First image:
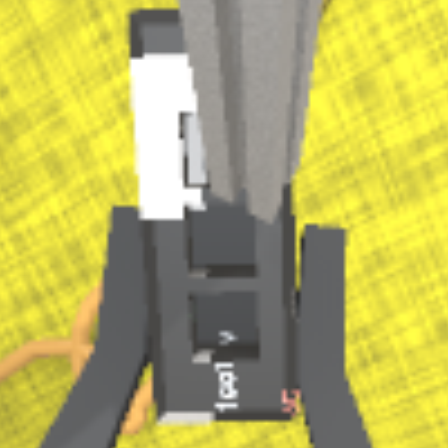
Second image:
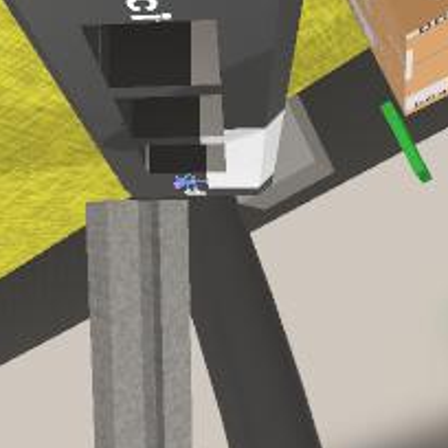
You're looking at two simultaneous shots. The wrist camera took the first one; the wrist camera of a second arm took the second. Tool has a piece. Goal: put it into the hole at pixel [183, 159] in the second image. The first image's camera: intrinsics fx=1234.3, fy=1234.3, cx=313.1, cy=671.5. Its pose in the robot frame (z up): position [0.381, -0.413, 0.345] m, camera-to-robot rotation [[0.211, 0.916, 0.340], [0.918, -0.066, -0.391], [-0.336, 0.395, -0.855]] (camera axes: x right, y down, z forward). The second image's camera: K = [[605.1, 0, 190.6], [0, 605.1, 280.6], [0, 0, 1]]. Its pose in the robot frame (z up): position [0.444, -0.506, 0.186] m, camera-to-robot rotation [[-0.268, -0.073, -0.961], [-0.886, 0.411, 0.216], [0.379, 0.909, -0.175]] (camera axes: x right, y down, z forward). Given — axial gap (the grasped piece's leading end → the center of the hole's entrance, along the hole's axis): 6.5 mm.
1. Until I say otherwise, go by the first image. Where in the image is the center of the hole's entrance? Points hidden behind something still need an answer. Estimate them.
(216, 150)
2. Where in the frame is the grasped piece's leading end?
(255, 177)
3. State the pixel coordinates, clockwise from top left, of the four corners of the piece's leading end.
(240, 129), (300, 162), (271, 224), (210, 192)
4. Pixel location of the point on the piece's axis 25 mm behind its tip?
(255, 131)
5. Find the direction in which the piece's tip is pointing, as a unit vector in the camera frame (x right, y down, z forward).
[-0.04, -0.16, 0.99]
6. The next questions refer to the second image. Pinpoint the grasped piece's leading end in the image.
(134, 201)
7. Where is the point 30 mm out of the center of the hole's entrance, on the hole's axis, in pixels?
(182, 392)
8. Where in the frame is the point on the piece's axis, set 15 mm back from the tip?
(138, 320)
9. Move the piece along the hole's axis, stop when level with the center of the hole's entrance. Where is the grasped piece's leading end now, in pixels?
(135, 150)
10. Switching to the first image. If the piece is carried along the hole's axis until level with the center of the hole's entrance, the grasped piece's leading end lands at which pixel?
(255, 175)
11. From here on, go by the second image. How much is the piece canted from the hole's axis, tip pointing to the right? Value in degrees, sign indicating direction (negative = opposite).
-2
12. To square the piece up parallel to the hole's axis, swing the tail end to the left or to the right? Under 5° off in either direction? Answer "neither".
neither
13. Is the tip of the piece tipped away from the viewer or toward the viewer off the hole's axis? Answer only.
toward
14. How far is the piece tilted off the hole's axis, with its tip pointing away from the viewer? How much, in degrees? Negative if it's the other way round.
-15
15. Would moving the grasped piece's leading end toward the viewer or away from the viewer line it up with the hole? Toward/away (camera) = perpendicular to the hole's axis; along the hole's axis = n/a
away
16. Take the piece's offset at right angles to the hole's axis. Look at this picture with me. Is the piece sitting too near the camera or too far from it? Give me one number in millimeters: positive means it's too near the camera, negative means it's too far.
+3.0 mm
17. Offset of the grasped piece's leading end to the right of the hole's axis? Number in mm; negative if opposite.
-6.2
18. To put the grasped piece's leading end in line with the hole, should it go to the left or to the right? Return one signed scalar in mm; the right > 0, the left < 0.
6.2
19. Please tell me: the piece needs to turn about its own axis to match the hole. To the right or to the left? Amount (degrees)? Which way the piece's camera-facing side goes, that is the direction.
left, 28°
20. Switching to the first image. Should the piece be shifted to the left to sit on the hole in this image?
Yes
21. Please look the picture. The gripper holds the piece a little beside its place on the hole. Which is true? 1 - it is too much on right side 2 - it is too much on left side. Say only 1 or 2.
1
